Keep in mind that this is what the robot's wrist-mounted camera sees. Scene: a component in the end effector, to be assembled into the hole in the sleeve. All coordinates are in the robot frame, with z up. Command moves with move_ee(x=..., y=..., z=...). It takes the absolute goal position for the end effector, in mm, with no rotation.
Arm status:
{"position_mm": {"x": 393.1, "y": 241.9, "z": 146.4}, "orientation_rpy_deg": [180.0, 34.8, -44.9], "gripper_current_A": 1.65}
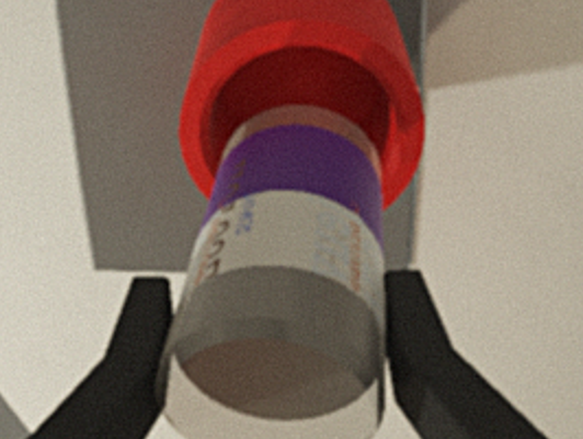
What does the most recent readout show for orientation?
[180.0, 34.8, -44.9]
